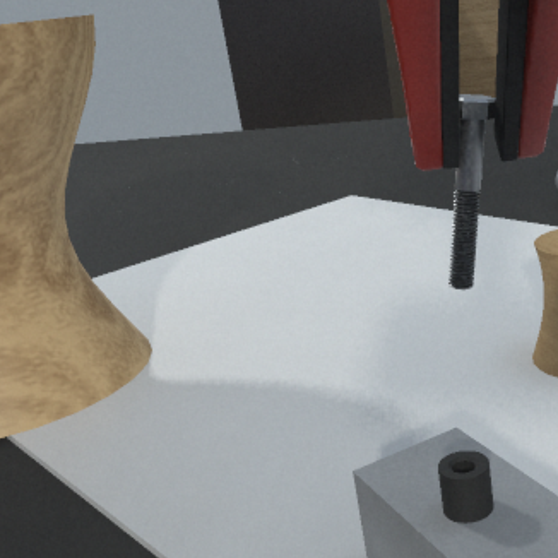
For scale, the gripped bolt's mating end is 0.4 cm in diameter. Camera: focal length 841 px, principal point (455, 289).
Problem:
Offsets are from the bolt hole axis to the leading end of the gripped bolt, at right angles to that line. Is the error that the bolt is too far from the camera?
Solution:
No

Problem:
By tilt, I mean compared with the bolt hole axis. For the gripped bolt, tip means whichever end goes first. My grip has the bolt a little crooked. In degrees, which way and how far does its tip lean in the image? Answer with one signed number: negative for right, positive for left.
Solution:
9.5°

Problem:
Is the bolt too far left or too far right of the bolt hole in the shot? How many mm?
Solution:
Right, 2.7 mm

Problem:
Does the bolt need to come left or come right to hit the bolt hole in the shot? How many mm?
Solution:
Left, 2.7 mm

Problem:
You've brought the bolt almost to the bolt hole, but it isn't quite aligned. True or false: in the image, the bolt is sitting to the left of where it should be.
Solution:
False
